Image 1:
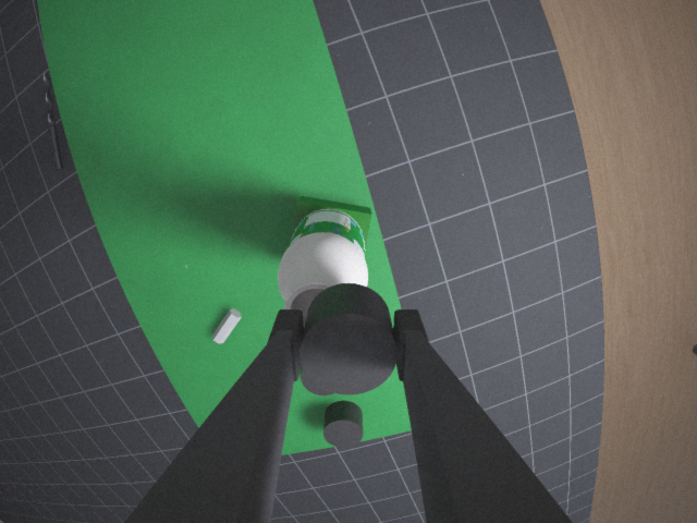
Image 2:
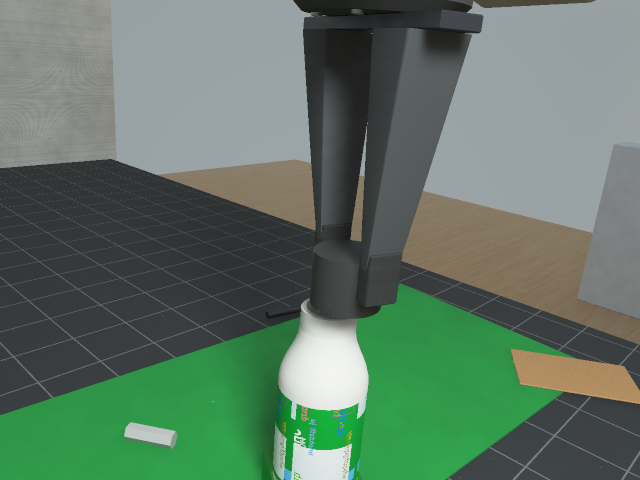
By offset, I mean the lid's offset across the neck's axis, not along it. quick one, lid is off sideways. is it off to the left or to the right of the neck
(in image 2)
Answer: to the right
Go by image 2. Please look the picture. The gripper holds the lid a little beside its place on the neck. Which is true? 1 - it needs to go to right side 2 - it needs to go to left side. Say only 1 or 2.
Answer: 2
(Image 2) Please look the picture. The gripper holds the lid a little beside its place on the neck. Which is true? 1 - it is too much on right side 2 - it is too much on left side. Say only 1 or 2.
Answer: 1
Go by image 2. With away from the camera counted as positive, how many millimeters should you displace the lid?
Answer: 11 mm
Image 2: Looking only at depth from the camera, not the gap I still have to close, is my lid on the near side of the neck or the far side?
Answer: It's on the near side.
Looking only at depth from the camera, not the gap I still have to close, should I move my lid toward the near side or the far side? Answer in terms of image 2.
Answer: Toward the far side.
